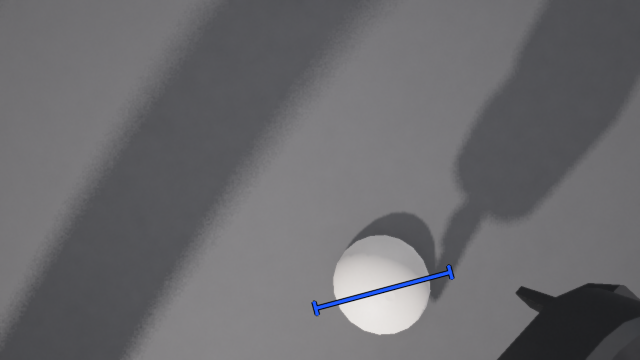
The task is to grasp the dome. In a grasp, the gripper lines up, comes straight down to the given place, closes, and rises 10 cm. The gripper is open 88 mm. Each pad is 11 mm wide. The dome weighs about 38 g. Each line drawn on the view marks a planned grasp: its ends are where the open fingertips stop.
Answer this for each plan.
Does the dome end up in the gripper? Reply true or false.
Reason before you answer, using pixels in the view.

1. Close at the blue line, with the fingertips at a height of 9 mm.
Open fingertips: [315, 308] and [450, 272]
Way in: clear.
The fingers overlap it by 22 mm from their tips.
Width at the pads: 58 mm
Once gripped, the pads press on it about 20° from head-on.
Weight: about 38 g
Center of mass: [383, 287], 2 mm horizontally from the middle of where it's gripped
The pads can hold that.
Answer: true
